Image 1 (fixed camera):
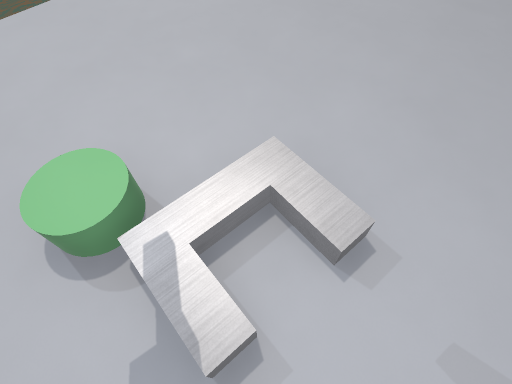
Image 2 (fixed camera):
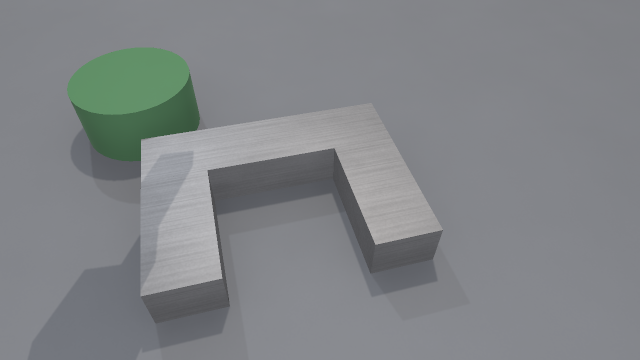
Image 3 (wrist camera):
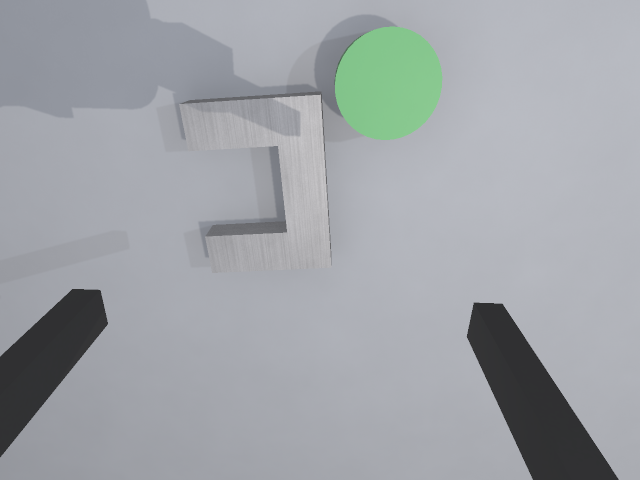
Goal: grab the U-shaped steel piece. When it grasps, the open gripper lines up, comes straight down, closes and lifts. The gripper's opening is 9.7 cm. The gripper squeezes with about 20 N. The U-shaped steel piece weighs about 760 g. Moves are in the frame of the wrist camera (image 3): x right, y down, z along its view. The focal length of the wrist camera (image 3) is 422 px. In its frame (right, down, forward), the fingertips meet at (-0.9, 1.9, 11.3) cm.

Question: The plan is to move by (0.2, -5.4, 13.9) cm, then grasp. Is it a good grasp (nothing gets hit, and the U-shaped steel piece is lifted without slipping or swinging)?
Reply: Yes.

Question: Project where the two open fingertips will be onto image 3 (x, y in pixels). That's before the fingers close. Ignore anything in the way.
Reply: (227, 178) and (389, 183)

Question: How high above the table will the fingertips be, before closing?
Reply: 0.9 cm

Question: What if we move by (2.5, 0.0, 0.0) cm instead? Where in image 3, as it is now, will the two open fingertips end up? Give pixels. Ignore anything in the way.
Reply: (200, 304) and (563, 316)

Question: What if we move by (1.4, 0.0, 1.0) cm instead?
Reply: (172, 297) and (504, 309)
